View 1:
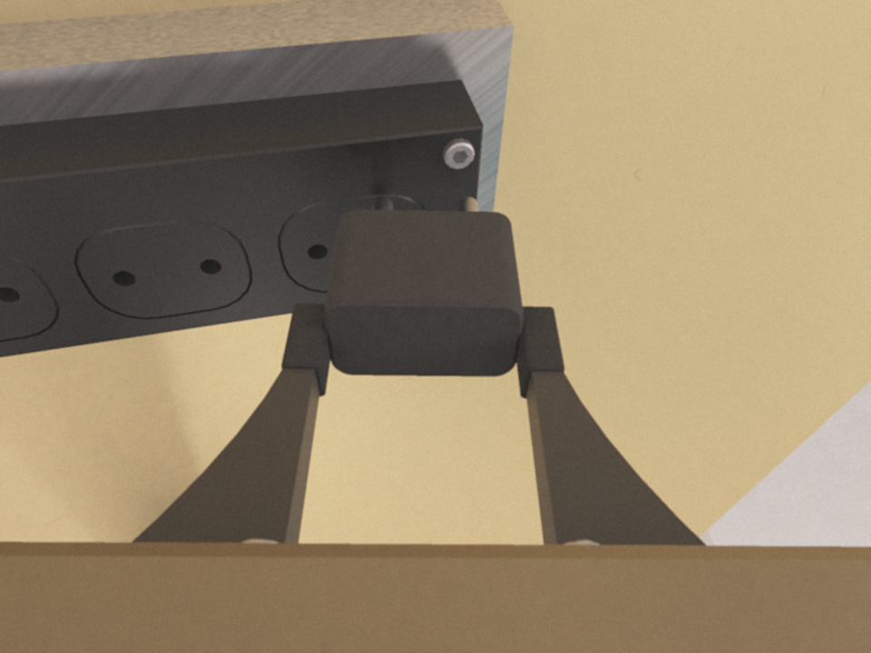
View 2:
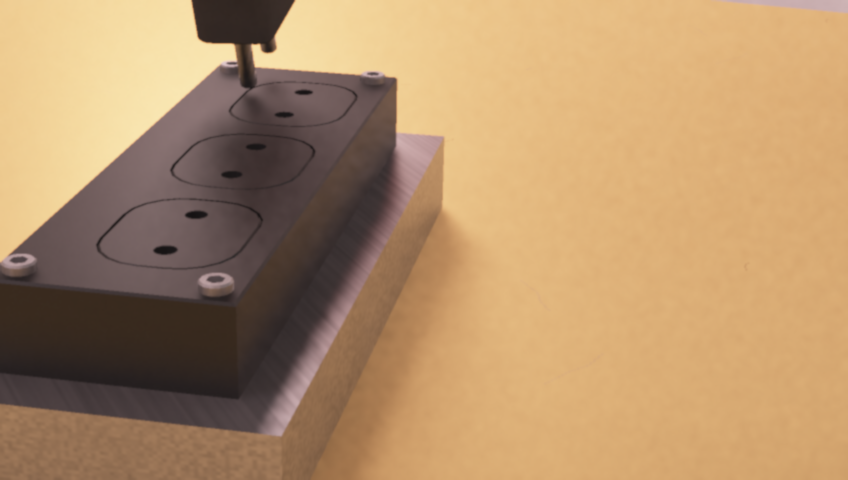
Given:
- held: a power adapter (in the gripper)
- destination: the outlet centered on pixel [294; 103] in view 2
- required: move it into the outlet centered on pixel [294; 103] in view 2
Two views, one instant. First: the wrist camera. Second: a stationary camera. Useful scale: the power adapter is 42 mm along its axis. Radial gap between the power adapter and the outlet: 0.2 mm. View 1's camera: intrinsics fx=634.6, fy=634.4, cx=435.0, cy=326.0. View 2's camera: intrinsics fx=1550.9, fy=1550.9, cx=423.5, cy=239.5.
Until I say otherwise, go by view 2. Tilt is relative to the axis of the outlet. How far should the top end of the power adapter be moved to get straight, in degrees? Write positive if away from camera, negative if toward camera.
+11°

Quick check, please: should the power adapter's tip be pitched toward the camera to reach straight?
Yes

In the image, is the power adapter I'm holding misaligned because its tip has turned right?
Yes

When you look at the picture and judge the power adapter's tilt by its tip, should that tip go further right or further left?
The tip should go further left.

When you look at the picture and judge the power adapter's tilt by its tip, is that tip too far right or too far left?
The tip is too far right.

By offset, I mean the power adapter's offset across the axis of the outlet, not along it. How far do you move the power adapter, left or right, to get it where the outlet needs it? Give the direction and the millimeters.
8.7 mm right

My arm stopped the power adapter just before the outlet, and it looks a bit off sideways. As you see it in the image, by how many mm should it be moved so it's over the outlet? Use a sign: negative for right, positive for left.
-8.7 mm

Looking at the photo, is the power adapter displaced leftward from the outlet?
Yes

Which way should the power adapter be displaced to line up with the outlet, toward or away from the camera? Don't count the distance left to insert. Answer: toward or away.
toward

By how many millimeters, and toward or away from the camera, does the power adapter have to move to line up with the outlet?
18.8 mm toward the camera.
